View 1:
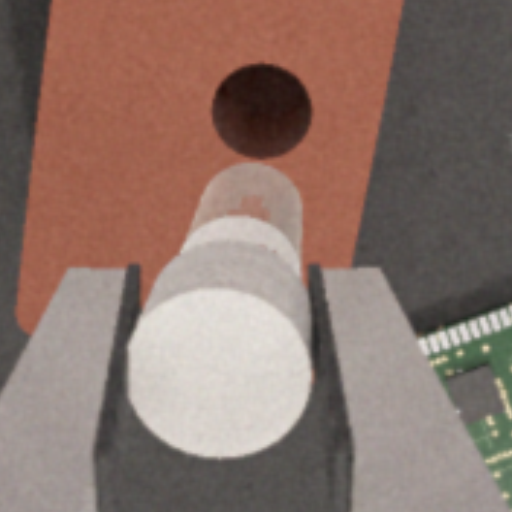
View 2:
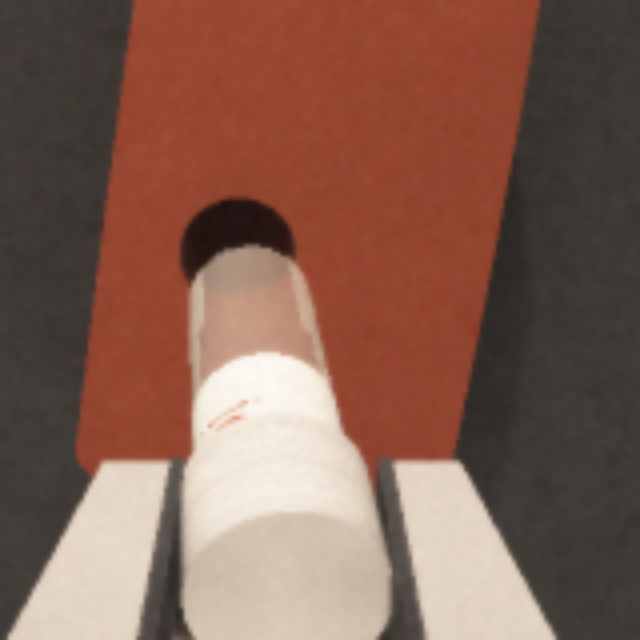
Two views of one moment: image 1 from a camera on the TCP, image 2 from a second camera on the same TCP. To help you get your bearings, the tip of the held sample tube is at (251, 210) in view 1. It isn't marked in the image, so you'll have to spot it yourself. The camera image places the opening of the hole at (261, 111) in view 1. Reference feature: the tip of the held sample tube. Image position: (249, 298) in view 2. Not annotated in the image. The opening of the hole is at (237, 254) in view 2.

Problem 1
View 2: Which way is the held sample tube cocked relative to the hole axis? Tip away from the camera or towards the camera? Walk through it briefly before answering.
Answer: Tip at (249, 298)
50 mm back along its center line: (284, 564)
If it were straight, that would be at (278, 498)
The difference has a component of 67.7 px away from the camera
At about 11.6 px/mm, that's 67.7 / 11.6 = 5.8 mm
Its tail end leans asin(5.8 / 50) = 7° that way, so its tip points towards the camera
Answer: Towards

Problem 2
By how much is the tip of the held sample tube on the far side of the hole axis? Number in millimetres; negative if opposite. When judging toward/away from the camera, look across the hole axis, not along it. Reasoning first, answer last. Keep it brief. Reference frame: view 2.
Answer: View 2: tip at (249, 298), hole at (237, 254)
View 1: tip at (251, 210), hole at (261, 111)
Let g be the gap along the axis, d the offset away from view 2's camera, and s the offset to the right in view 2
s ≈ 0.6 mm
In view 2 it looks 4.9 mm out along the axis: 0.27 g + 0.96 d - 0.01 s = 4.9
In view 1 it looks 12.8 mm out along the axis: 0.29 g - 0.93 d + 0.22 s = 12.8
Solving: g = 31.6 mm, d = -3.8 mm
Answer: -3.8

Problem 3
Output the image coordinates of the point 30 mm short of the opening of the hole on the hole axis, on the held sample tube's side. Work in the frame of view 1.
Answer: (253, 180)

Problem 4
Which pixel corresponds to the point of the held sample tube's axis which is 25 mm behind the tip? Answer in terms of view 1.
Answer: (239, 270)

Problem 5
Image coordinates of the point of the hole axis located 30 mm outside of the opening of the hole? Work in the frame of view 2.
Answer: (247, 328)

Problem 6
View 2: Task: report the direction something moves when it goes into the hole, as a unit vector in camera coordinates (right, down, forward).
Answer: [-0.07, -0.15, 0.99]

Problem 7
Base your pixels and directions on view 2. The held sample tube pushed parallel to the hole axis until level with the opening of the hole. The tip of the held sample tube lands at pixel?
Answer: (238, 226)

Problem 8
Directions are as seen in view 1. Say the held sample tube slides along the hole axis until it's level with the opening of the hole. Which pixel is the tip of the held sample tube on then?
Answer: (260, 135)

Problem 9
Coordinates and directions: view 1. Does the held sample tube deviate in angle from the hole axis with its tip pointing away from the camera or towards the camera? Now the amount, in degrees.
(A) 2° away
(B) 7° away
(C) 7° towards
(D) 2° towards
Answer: B

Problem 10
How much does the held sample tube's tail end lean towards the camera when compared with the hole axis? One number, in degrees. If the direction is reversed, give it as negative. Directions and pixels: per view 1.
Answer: 7
